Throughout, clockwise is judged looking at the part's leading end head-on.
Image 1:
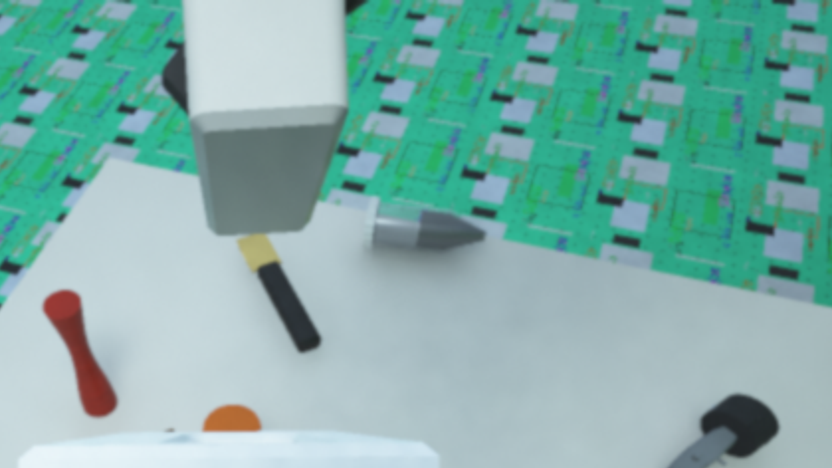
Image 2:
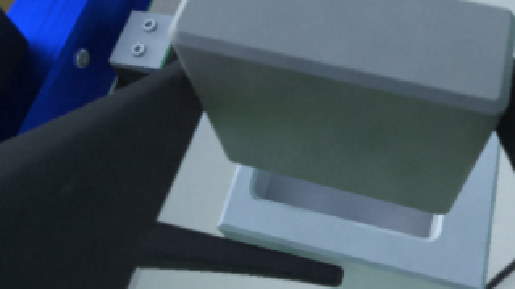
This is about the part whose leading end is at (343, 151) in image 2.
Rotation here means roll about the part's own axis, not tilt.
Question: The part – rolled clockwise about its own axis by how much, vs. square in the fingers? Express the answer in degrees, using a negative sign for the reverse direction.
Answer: -15
